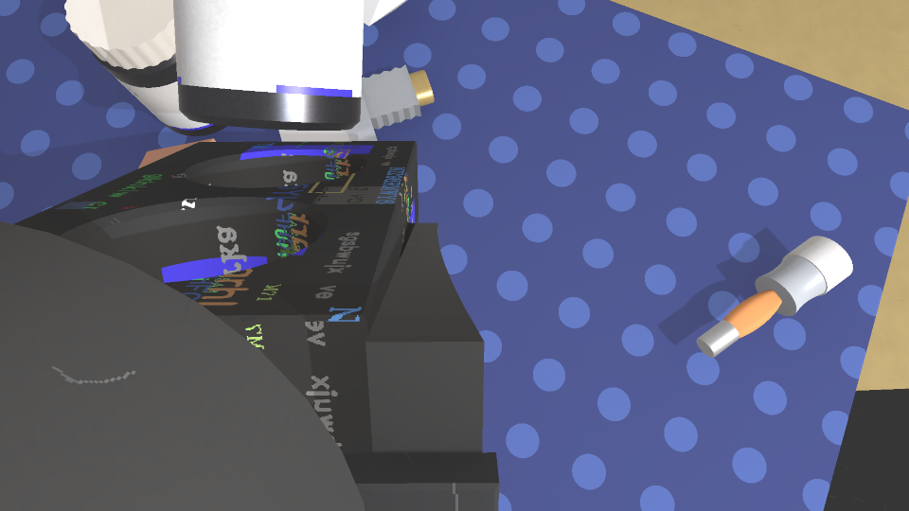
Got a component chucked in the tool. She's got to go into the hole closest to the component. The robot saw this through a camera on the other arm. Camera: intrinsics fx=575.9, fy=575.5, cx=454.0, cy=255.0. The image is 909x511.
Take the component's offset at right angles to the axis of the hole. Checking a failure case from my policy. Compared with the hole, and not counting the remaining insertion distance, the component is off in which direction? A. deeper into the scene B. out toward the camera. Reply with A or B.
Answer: B

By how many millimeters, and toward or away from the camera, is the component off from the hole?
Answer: 11 mm toward the camera.

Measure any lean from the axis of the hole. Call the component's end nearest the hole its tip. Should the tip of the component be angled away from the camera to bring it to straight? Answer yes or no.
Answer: yes

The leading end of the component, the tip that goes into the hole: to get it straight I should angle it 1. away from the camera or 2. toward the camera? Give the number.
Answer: 1

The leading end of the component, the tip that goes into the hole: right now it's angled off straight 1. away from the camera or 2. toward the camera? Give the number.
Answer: 2

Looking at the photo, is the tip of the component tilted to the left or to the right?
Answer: To the left.
